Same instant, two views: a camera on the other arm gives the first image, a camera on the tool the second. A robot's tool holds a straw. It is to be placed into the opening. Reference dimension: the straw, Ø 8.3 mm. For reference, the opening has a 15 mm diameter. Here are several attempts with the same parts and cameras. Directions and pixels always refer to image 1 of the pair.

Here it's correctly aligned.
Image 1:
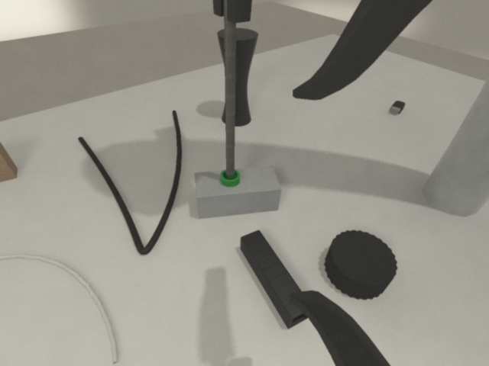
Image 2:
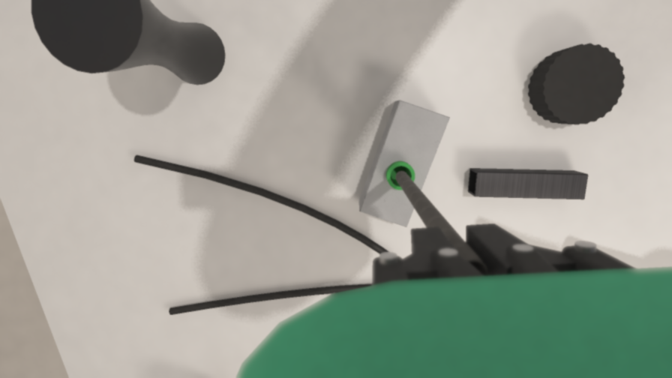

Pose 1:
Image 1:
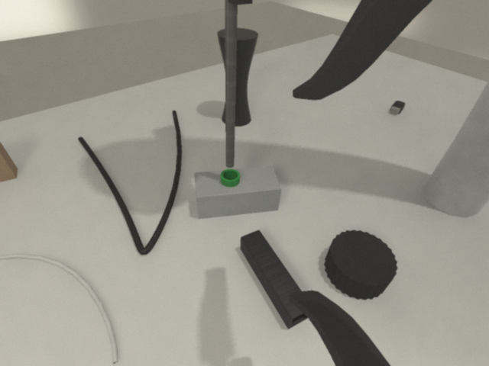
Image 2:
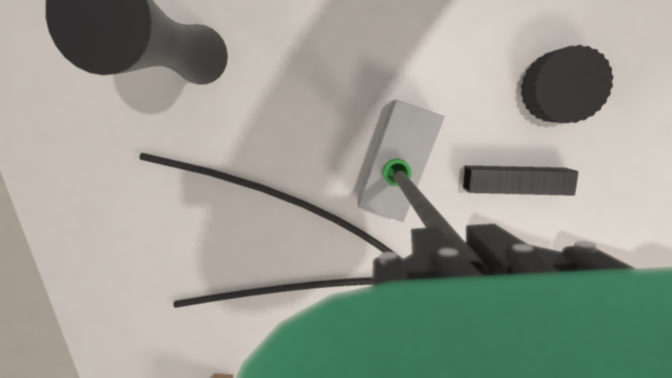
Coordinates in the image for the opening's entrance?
x=230, y=175
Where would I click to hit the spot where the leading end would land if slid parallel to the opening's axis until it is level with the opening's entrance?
x=230, y=175
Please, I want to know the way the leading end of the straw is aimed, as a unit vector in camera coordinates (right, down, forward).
[-0.04, 0.73, 0.68]
